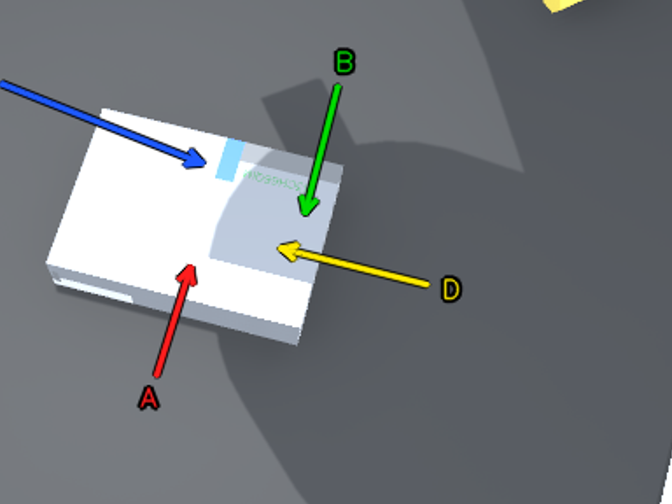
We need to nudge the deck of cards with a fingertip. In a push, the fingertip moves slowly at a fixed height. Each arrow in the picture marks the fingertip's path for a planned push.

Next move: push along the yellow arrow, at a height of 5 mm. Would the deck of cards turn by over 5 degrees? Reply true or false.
false

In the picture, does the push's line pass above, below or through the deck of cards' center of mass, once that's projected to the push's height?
Through it

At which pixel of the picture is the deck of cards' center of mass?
(198, 224)

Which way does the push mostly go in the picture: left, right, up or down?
left

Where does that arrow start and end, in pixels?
From (426, 284) to (281, 248)
